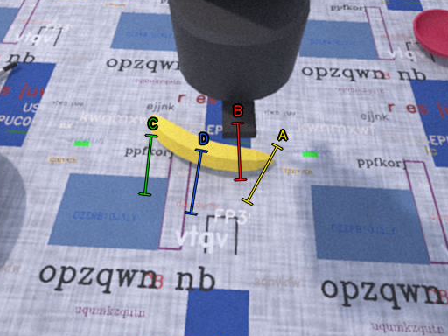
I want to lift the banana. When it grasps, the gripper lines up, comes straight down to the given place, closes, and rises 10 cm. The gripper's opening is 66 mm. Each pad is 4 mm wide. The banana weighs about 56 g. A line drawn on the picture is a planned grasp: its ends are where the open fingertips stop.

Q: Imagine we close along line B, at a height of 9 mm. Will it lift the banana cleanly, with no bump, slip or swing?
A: Yes
